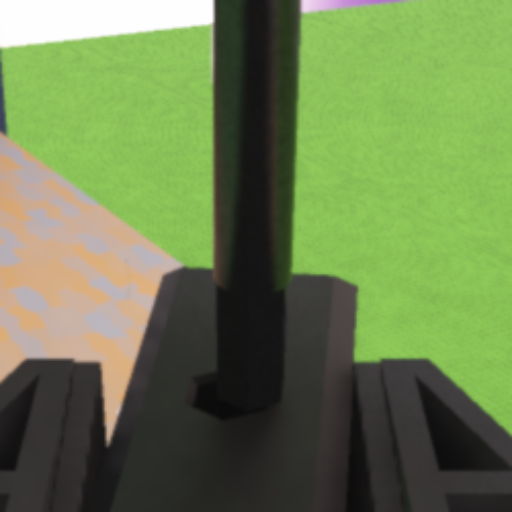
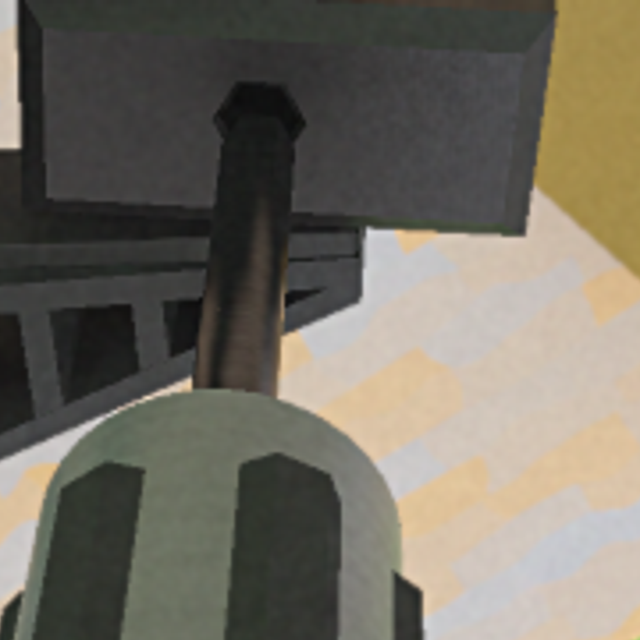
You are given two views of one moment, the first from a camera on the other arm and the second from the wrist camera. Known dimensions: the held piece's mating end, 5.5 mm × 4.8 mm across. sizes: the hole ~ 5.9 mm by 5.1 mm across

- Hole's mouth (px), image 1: (228, 393)
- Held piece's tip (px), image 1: (250, 392)
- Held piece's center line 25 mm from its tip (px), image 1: (256, 67)
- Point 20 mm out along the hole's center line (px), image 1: (229, 142)
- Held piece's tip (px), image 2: (258, 144)
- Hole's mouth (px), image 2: (259, 122)
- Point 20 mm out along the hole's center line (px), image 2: (246, 253)
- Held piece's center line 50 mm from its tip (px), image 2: (221, 531)
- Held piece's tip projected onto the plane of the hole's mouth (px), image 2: (258, 143)
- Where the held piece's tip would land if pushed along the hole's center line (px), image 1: (250, 394)
